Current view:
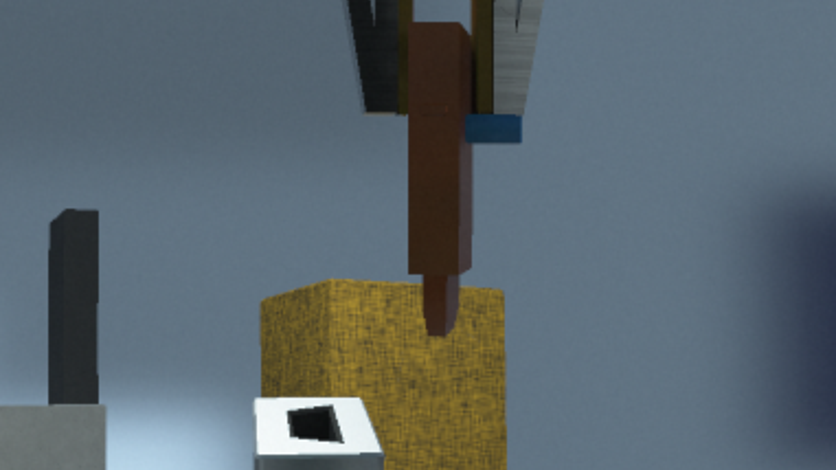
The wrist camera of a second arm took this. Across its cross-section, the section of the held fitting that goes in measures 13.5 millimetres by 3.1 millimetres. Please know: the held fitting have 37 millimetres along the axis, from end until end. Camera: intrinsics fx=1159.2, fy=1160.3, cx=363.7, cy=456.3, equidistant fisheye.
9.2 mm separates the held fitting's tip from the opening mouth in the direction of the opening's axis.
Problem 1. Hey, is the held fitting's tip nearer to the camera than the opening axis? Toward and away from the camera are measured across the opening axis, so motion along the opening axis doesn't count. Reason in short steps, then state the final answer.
Leading end at [440, 332], opening at [313, 423]
Gap along the axis ≈ 9.2 mm
Pushed straight in, it lands at [438, 403]
Its miss has a component of 21.1 px further from the camera
Scale that way ≈ 2.06 px/mm
Offset = 21.1 / 2.06 = 10.2 mm
Answer: No

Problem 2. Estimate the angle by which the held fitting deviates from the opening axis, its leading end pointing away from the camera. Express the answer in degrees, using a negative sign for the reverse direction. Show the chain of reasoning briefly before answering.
If it were straight, the held fitting would be seen about 80° from end-on
It's seen about 83° from end-on
Its rear end leans 83 - 80 = 3° further from the camera, so its leading end points nearer to the camera
Answer: -3

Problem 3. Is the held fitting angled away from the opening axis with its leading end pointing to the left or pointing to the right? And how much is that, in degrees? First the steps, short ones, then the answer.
Leading end at [440, 332]
30 mm back along its center line: [441, 89]
If it were straight, that would be at [446, 88]
The difference has a component of 3.5 px to the left
At about 8.27 px/mm, that's 3.5 / 8.27 = 0.4 mm
Its rear end leans asin(0.4 / 30) = 1° that way, so its leading end points to the right
Answer: 1° right

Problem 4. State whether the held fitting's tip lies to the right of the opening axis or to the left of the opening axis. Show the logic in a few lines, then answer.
Leading end at [440, 332], opening at [313, 423]
Gap along the axis ≈ 9.2 mm
Pushed straight in, it lands at [438, 403]
Its miss has a component of 125.4 px to the right
Scale that way ≈ 8.24 px/mm
Offset = 125.4 / 8.24 = 15.2 mm
Answer: Right

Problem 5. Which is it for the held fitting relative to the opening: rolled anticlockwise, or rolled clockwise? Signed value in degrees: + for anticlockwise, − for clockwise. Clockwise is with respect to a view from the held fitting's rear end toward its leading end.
-17

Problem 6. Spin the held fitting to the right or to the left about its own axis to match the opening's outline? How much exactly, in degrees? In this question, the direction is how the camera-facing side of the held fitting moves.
17° right

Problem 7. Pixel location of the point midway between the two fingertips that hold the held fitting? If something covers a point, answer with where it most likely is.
[442, 115]

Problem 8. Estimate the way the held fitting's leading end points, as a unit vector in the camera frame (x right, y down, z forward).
[0.00, 0.97, 0.23]

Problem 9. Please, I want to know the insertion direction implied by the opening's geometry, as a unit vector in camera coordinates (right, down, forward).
[-0.01, 0.96, 0.29]

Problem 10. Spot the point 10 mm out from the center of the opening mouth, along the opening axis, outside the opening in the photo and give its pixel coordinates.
[313, 339]

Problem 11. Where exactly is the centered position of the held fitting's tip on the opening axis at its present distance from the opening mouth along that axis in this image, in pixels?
[313, 346]
